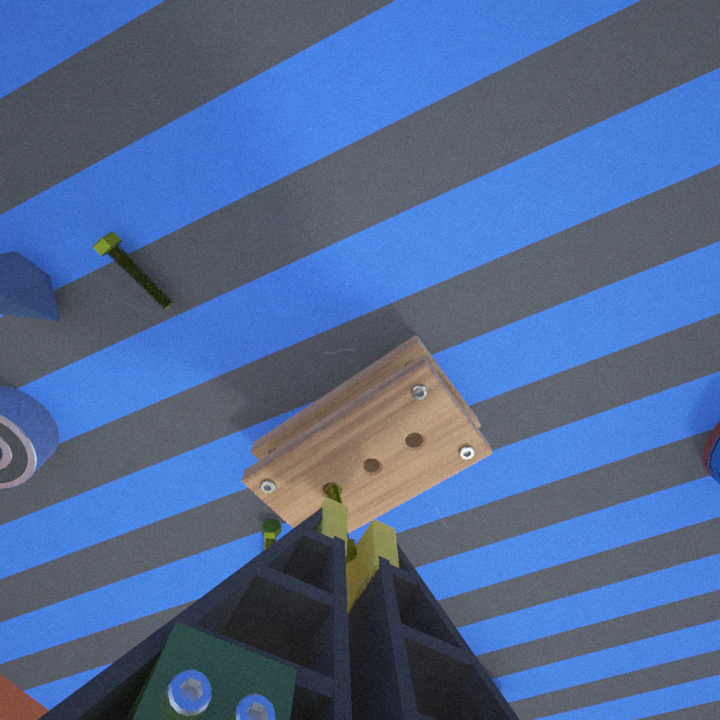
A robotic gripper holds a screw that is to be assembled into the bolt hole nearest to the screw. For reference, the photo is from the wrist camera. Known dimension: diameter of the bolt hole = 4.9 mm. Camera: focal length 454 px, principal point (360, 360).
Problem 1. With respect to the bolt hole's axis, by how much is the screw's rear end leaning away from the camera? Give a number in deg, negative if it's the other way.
4
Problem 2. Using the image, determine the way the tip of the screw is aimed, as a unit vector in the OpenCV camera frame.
[-0.18, -0.50, 0.85]
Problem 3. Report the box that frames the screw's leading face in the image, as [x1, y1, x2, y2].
[325, 483, 339, 493]
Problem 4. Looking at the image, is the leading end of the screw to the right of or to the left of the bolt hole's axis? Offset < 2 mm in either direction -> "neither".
neither
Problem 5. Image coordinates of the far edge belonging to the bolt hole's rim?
(330, 497)
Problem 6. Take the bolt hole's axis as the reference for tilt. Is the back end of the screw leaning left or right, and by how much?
Right, 10°
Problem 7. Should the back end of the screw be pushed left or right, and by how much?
Left, 10°
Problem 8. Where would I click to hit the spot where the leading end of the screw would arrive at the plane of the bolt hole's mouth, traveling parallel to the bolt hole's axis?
(332, 487)
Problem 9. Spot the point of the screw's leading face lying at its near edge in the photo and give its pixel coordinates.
(333, 483)
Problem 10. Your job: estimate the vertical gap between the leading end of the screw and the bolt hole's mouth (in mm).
0.5 mm
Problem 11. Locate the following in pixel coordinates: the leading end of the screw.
(332, 488)
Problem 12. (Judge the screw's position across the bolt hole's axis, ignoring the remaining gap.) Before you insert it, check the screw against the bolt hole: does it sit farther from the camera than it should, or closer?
Closer
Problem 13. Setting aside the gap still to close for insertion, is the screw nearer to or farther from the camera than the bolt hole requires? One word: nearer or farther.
nearer
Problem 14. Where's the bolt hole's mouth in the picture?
(331, 490)
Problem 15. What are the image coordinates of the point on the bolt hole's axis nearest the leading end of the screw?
(331, 492)
